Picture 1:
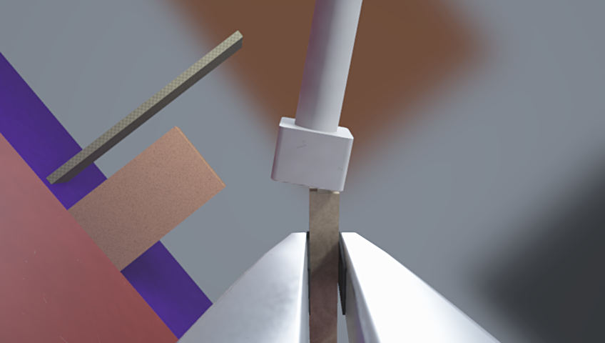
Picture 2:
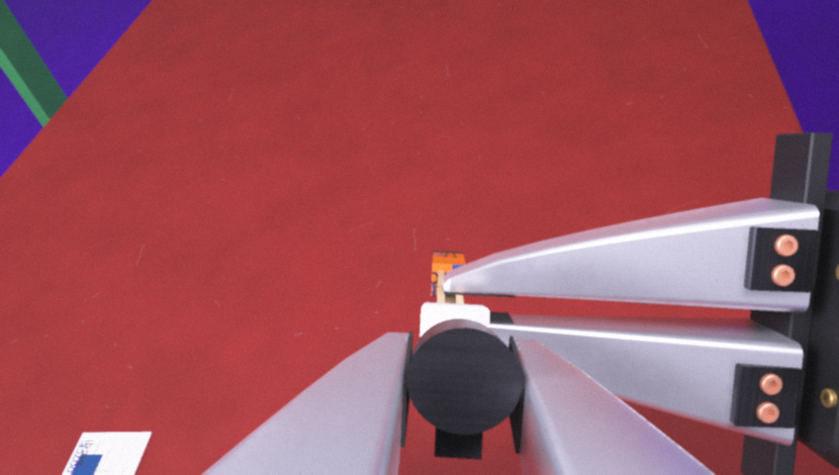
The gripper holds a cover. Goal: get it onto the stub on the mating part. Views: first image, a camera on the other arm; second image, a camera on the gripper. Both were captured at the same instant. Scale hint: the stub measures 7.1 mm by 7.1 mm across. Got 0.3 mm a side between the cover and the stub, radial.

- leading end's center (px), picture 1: (306, 177)
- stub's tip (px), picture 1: (324, 189)
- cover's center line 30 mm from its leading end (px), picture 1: (329, 51)
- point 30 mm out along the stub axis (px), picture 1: (325, 64)
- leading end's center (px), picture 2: (452, 335)
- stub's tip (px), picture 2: (450, 316)
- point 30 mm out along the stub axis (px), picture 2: (451, 348)
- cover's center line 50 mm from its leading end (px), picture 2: (458, 359)
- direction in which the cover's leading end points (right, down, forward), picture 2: [0.03, 0.05, 1.00]
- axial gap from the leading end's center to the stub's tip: 0.0033 m
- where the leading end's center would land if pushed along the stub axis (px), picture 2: (452, 332)
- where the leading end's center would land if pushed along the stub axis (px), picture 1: (306, 190)

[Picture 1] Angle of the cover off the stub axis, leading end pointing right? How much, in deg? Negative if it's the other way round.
-10

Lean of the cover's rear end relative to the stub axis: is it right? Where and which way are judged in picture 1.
yes

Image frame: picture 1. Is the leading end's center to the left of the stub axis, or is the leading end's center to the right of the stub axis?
left

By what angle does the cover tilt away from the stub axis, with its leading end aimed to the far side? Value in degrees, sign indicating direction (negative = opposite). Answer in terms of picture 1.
0

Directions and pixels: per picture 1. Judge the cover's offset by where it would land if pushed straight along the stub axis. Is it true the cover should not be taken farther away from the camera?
No

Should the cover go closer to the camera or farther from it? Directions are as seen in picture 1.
Farther
